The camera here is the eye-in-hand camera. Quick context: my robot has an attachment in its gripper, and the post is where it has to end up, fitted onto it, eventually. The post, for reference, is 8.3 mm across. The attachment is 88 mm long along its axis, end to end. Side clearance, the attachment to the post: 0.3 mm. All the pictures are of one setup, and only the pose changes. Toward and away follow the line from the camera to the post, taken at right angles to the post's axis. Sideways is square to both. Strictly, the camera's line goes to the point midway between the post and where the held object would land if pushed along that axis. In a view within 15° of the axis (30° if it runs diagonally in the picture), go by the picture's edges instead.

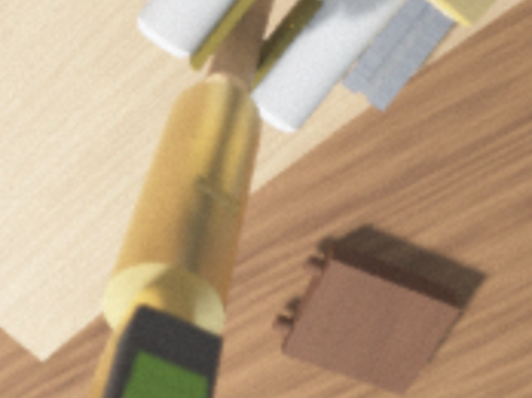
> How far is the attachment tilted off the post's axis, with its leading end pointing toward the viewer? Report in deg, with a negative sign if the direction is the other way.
0
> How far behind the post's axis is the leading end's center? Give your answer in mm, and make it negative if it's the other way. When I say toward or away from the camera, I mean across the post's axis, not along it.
0.0
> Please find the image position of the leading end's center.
(216, 121)

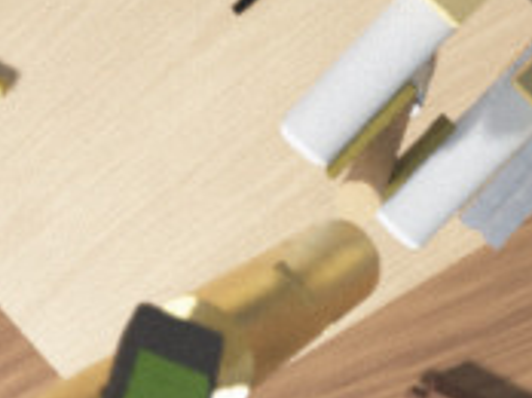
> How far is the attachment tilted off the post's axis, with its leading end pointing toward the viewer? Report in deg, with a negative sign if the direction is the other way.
-9
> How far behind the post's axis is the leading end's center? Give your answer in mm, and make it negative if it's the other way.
3.8
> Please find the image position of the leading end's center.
(338, 262)

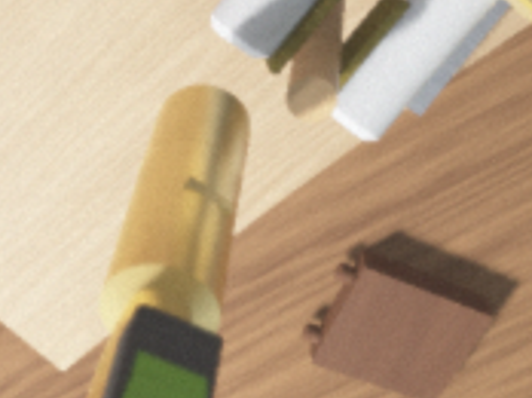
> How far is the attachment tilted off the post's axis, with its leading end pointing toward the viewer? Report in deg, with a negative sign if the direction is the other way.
-1
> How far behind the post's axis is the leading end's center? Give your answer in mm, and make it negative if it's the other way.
7.9
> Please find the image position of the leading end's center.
(204, 125)

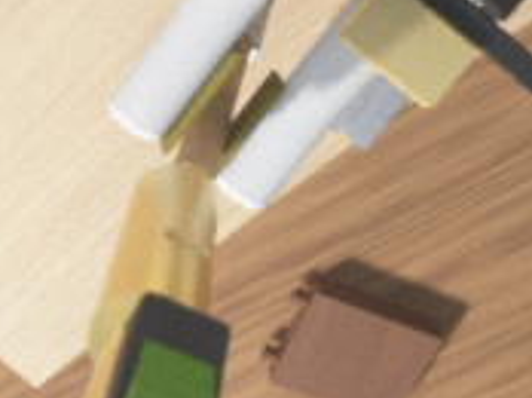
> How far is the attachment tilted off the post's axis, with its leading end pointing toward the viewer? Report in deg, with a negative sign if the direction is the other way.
-14
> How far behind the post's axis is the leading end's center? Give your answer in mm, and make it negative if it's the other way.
-0.5
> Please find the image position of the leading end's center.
(174, 205)

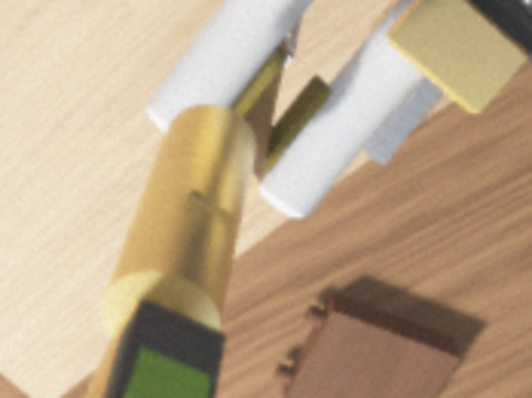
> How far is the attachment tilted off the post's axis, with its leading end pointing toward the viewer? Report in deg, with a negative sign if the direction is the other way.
-2
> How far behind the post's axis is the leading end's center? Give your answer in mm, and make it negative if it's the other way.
-8.6
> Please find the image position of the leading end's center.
(209, 144)

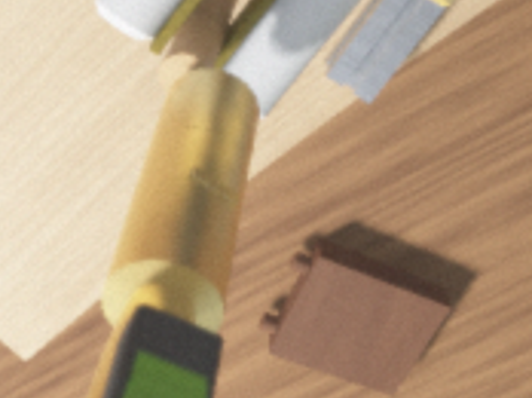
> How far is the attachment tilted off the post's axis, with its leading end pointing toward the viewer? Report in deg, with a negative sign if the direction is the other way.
2
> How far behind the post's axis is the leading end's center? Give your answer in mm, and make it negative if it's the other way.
2.4
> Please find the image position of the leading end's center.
(212, 108)
